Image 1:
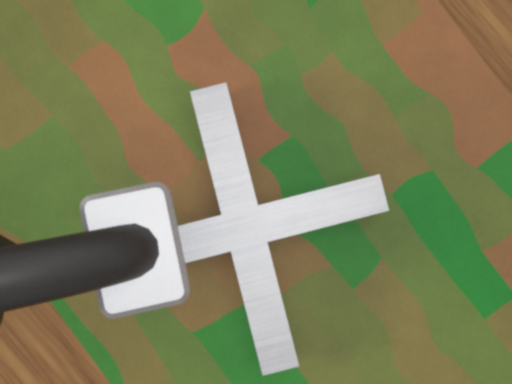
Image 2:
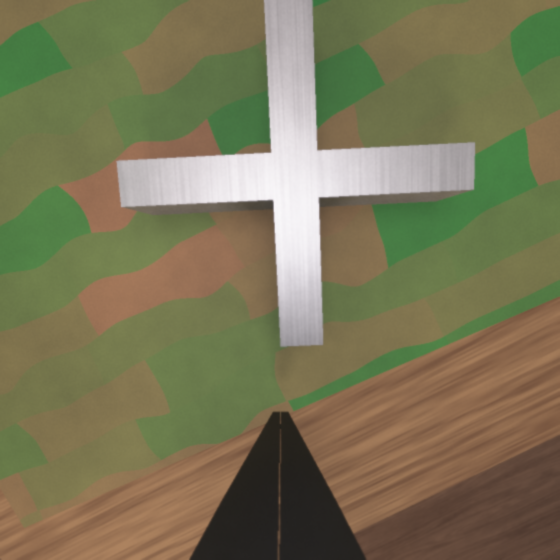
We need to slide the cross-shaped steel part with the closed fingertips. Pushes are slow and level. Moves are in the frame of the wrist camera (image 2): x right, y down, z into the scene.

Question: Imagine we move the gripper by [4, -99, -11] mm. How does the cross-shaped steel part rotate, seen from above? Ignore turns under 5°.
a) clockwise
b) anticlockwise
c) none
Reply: c
